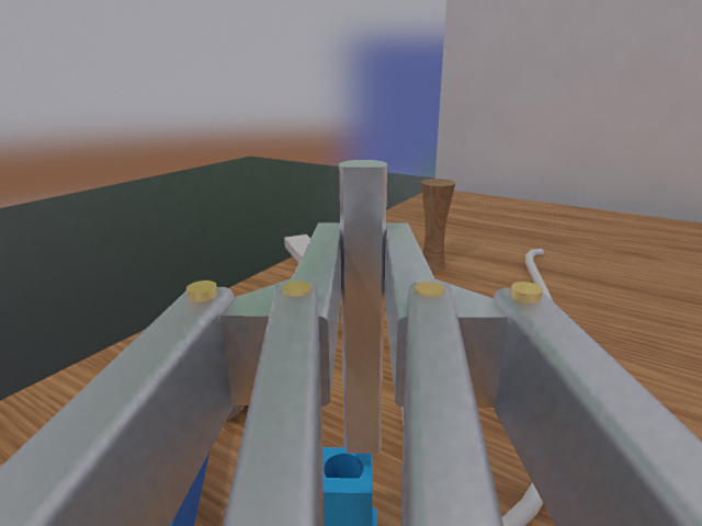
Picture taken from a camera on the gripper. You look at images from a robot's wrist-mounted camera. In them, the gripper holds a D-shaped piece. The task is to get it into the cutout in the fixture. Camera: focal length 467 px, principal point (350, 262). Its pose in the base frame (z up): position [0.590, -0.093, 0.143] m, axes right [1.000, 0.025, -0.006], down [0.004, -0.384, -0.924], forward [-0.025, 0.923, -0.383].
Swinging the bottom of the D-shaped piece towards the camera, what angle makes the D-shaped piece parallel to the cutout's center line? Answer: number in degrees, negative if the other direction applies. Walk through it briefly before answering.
Bottom at (362, 445)
50 mm back along its center line: (362, 290)
If it were straight, that would be at (363, 290)
The difference has a component of 0.3 px towards the camera
At about 1.76 px/mm, that's 0.3 / 1.76 = 0.2 mm
Its top leans asin(0.2 / 50) = 0° that way
Final answer: 0

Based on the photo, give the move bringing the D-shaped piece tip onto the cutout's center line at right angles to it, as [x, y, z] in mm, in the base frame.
[-5.6, -1.0, 0.0]

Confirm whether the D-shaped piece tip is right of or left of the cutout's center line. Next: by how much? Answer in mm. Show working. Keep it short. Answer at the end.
Bottom at (362, 445), cutout at (343, 467)
Gap along the axis ≈ 7.8 mm
Pushed straight in, it lands at (362, 465)
Its miss has a component of 18.9 px right
Scale that way ≈ 3.38 px/mm
Offset = 18.9 / 3.38 = 5.6 mm
Final answer: right, 5.6 mm

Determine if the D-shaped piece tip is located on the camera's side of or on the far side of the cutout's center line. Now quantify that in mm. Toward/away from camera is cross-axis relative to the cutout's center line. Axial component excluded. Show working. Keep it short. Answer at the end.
Bottom at (362, 445), cutout at (343, 467)
Gap along the axis ≈ 7.8 mm
Pushed straight in, it lands at (362, 465)
Its miss has a component of 2.2 px away from the camera
Scale that way ≈ 2.66 px/mm
Offset = 2.2 / 2.66 = 0.8 mm
Final answer: far side, 0.8 mm

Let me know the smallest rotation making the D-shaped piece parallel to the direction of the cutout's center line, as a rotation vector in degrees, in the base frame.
[0, 0, 0]

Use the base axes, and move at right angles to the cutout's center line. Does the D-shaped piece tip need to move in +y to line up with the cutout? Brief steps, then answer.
Move right ≈ -5.6 mm, along [1.00, 0.03, 0.00]
Move away from the camera ≈ -0.8 mm, along [-0.03, 1.00, 0.00]
y: -5.6 × 0.03 + -0.8 × 1.0 = -1.0 mm
Final answer: no

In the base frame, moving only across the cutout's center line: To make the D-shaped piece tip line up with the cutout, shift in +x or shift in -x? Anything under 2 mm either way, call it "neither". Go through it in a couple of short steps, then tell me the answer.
Move right ≈ -5.6 mm, along [1.00, 0.03, 0.00]
Move away from the camera ≈ -0.8 mm, along [-0.03, 1.00, 0.00]
x: -5.6 × 1.0 + -0.8 × -0.03 = -5.6 mm
Final answer: -x

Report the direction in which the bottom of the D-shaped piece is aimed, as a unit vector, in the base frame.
[0.00, 0.00, -1.00]

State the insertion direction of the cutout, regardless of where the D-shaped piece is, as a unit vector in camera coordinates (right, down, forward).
[0.01, 0.92, 0.38]

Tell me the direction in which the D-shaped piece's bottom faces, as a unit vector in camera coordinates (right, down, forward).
[0.01, 0.92, 0.39]

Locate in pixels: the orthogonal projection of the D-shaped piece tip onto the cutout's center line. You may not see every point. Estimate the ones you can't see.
(343, 447)
